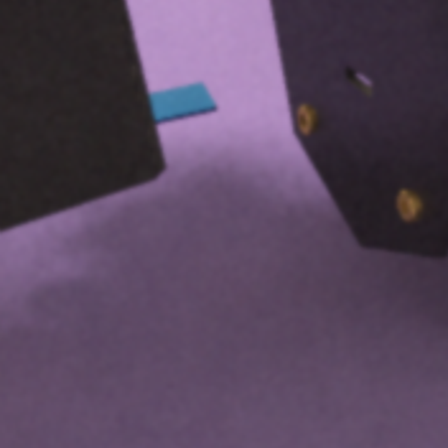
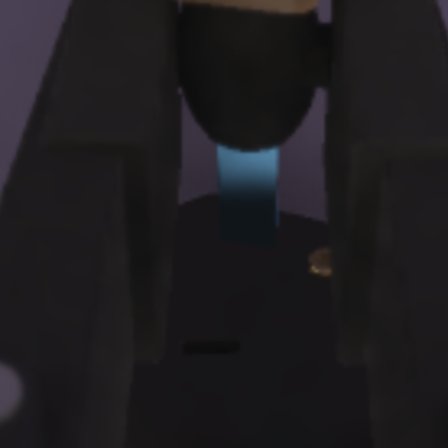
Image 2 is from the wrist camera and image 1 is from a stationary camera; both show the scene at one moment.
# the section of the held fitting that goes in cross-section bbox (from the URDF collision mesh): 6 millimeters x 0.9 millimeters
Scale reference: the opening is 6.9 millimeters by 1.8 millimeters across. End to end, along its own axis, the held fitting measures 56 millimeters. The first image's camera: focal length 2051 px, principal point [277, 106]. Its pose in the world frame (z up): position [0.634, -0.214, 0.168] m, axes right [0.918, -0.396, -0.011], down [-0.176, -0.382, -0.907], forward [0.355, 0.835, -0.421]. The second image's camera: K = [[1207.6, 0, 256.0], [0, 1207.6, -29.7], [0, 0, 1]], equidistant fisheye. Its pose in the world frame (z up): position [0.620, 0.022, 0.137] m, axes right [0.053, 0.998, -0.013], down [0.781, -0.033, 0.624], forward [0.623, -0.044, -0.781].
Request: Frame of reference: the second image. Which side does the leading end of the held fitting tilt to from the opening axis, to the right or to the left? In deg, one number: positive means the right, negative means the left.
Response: -6
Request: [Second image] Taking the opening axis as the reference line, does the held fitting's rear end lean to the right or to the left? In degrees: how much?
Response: right, 6°
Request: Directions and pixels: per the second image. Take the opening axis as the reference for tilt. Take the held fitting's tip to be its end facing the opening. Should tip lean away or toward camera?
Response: away
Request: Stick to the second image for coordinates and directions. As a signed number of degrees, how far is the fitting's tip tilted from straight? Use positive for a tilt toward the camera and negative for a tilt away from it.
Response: +3°
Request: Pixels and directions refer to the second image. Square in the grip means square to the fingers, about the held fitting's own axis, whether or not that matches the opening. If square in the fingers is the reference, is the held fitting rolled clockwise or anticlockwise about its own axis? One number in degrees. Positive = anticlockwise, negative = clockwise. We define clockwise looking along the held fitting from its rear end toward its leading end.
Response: -10
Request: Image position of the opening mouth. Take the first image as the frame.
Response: [358, 81]
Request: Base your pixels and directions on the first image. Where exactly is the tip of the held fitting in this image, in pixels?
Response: [210, 96]
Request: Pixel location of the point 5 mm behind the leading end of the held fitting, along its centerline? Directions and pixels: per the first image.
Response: [173, 104]
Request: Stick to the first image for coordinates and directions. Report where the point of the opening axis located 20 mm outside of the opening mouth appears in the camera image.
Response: [220, 110]
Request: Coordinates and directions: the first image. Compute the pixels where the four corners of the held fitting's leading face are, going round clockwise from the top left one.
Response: [202, 81], [217, 105], [217, 111], [202, 86]
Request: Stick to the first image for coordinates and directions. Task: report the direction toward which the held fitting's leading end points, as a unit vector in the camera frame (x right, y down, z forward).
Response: [0.94, -0.21, 0.28]
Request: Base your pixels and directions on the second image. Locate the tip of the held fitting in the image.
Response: [247, 242]
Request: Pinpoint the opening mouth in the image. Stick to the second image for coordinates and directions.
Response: [210, 346]
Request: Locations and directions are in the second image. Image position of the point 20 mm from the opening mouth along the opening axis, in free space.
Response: [186, 243]
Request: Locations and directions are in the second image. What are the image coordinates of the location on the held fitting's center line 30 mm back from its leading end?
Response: [248, 18]
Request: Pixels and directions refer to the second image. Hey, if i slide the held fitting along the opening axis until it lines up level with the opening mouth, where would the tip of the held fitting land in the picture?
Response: [263, 338]
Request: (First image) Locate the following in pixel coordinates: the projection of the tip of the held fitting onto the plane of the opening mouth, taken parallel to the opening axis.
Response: [336, 69]
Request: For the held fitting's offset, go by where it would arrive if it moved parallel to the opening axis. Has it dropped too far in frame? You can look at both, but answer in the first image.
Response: No
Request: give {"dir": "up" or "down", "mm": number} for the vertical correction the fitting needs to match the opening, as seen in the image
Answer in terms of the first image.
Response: {"dir": "down", "mm": 2.1}
